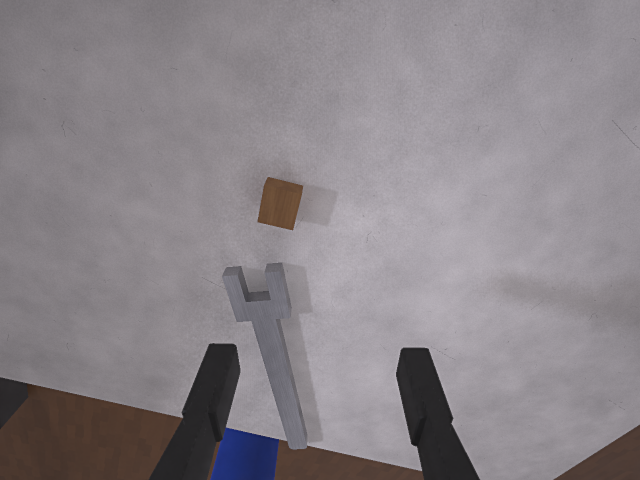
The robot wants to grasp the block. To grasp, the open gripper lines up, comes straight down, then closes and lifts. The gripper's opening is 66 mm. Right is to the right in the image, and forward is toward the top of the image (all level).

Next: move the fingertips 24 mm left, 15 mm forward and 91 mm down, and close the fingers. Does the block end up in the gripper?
Yes.

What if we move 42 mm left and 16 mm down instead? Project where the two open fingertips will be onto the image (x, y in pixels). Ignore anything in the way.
(157, 328) and (300, 331)

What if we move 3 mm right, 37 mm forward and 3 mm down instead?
(237, 282) and (417, 285)
